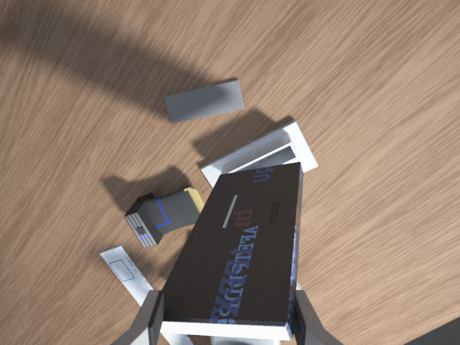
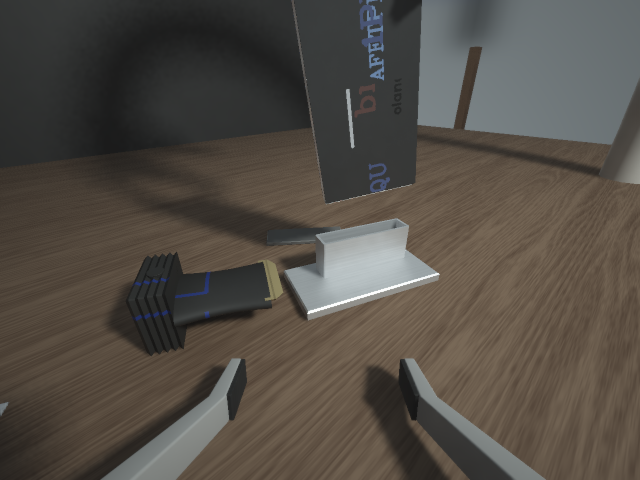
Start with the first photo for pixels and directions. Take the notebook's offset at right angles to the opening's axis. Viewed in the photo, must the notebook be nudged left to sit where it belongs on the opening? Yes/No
Yes
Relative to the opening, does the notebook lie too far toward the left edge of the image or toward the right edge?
It lies too far toward the right edge.
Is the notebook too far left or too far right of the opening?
right
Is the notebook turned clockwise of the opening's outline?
Yes.
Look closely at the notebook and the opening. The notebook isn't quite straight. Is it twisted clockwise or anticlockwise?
clockwise
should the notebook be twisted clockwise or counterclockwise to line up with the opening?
counterclockwise
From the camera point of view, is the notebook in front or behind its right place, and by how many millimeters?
In front, 7 mm
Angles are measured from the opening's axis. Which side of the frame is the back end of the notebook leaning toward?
Left
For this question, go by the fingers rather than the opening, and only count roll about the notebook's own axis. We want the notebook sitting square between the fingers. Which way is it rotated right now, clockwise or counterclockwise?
Right now it's rotated counterclockwise, by 19°.
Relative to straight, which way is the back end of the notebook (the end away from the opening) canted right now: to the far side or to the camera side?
Far side
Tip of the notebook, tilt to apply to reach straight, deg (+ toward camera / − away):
-7°
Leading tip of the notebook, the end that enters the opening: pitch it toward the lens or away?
Away
